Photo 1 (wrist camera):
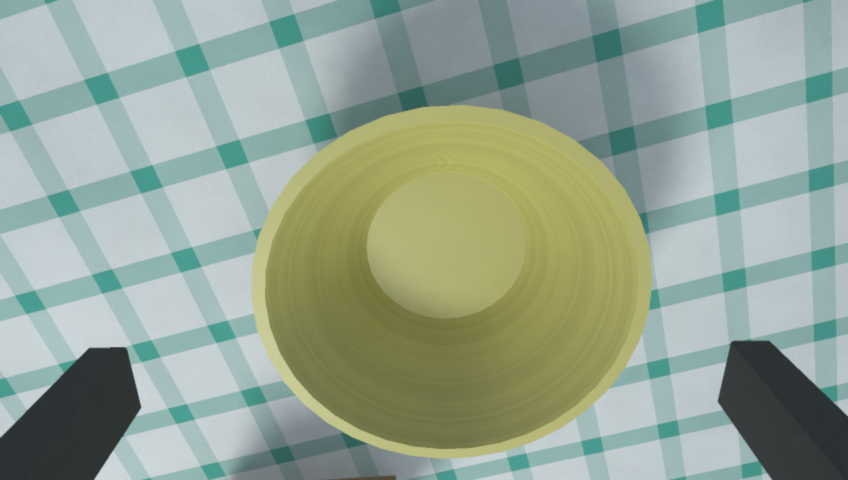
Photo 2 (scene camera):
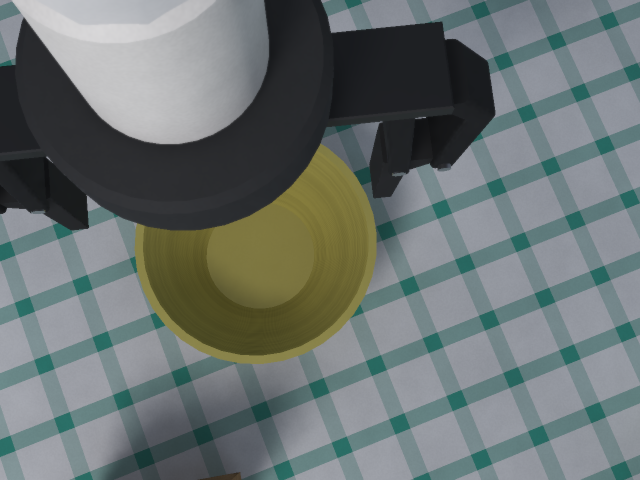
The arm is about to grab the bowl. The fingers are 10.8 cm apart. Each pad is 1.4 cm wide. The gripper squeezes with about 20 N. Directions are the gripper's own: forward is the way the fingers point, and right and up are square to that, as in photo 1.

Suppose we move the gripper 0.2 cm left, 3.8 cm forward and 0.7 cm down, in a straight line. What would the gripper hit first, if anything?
Nothing

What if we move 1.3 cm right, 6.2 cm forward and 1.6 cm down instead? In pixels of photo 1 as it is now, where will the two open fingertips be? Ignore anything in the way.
(285, 291) and (660, 287)
